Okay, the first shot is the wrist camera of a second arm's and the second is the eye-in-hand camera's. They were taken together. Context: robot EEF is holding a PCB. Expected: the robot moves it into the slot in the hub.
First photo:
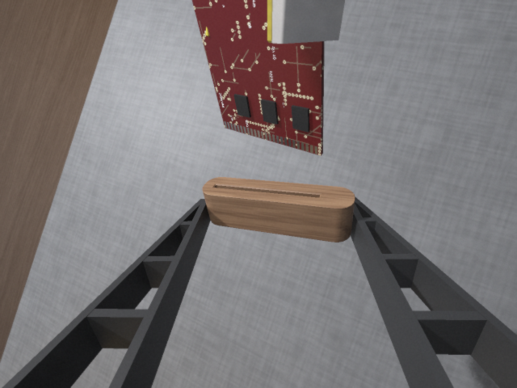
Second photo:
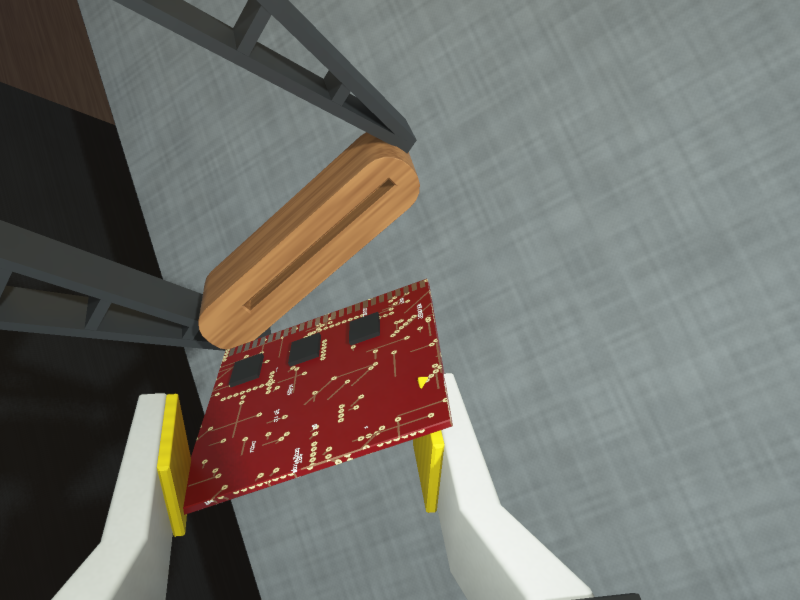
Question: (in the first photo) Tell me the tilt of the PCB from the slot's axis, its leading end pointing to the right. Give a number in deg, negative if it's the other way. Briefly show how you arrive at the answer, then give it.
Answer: Leading end at [268, 139]
50 mm back along its center line: [249, 4]
If it were straight, that would be at [255, 1]
The difference has a component of 7.0 px to the left
At about 3.1 px/mm, that's 7.0 / 3.1 = 2.3 mm
Its tail end leans asin(2.3 / 50) = 3° that way, so its leading end points to the right
Answer: 3
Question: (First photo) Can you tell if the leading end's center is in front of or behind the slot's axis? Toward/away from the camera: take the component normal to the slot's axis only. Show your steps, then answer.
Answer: The first photo: leading end at [268, 139], slot at [264, 190]
The second photo: leading end at [325, 317], slot at [316, 248]
Let g be the gap along the axis, d the offset away from the first photo's camera, and s the offset to the right in the first photo
s ≈ 4.4 mm
In the first photo it looks 21.6 mm out along the axis: 0.82 g + 0.57 d - 0.01 s = 21.6
In the second photo it looks 0.8 mm across the axis (right is positive): 0.86 d - 0.51 s = 0.8
Solving: g = 23.9 mm, d = 3.5 mm
Answer: behind
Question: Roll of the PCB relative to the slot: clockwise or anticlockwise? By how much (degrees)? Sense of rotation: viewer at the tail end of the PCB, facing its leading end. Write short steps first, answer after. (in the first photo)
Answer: Across its leading end, its midline runs from [226, 127] to [320, 154]
Matched to the slot, that would run from [216, 137] to [327, 141]
So it's rolled about 21° clockwise
Answer: clockwise, 21 degrees
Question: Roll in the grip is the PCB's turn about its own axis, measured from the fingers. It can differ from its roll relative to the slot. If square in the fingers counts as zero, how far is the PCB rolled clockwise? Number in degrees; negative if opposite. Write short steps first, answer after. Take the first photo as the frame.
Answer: Across its leading end, its midline runs from [226, 127] to [320, 154]
Square in the fingers, that would run from [241, 119] to [304, 166]
So it's rolled about 21° anticlockwise
Answer: -21
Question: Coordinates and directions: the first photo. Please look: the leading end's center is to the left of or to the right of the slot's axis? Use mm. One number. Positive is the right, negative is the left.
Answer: 4.4
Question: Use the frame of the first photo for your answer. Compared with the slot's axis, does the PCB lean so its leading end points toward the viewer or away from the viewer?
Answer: away
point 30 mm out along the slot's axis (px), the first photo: [257, 131]
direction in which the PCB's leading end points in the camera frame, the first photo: [0.15, 0.72, 0.67]
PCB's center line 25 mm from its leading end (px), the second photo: [320, 374]
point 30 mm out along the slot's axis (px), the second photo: [322, 312]
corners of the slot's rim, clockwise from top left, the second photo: [243, 306], [388, 179], [395, 185], [250, 311]
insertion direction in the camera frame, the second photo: [-0.13, -0.54, 0.83]
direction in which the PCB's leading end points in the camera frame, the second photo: [-0.04, -0.45, 0.89]
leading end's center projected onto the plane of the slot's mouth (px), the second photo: [321, 266]
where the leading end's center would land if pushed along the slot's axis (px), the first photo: [272, 185]
